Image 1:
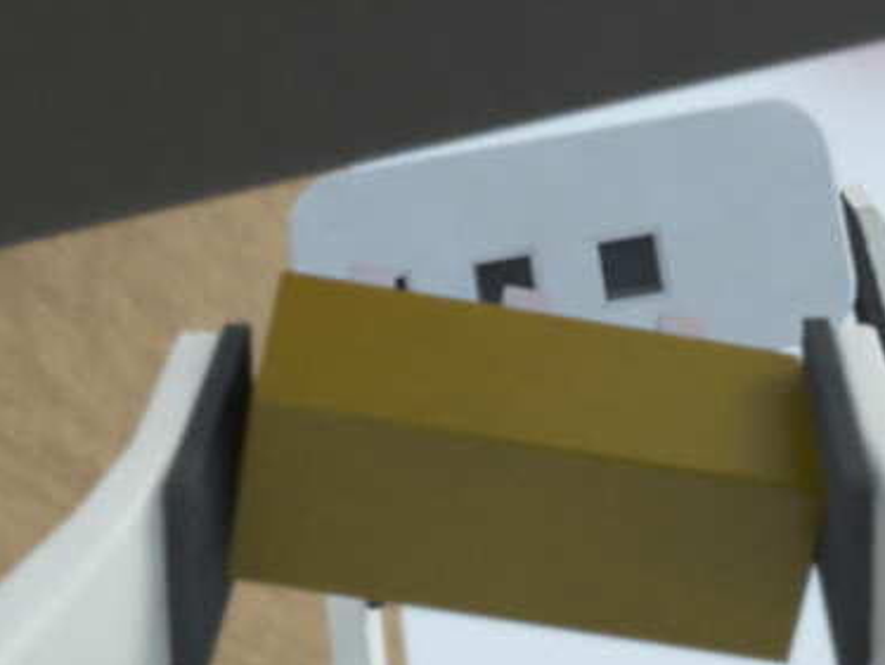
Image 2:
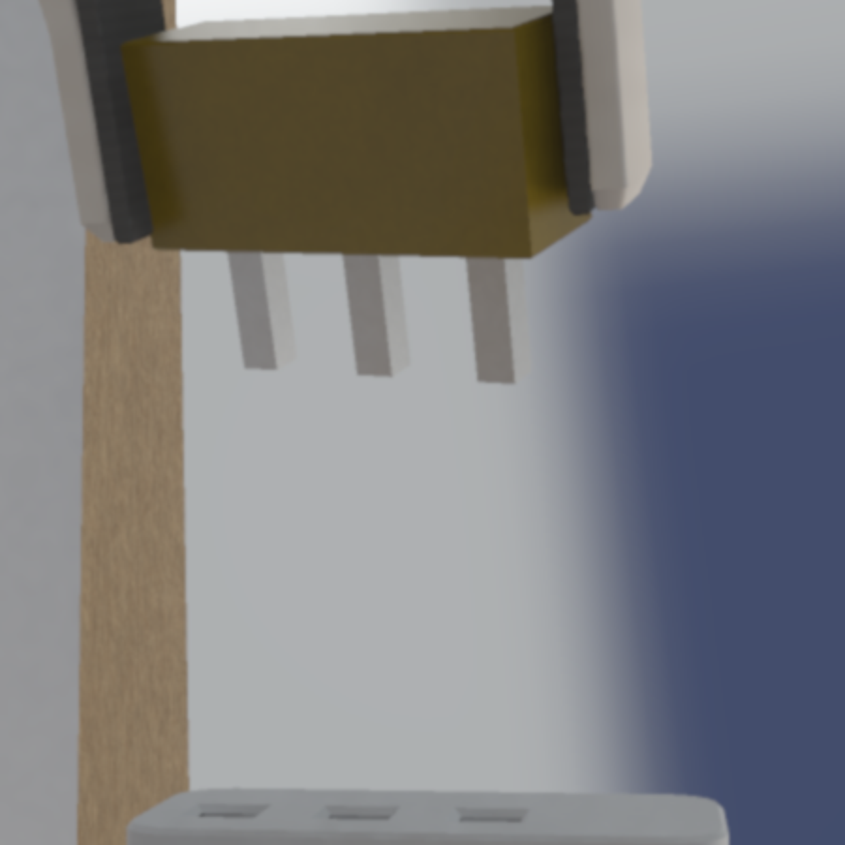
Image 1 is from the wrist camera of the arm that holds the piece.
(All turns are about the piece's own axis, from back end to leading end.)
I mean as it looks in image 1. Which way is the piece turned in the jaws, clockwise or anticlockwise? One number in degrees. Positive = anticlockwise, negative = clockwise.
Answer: -12
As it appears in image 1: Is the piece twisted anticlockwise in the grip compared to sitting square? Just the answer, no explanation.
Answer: No
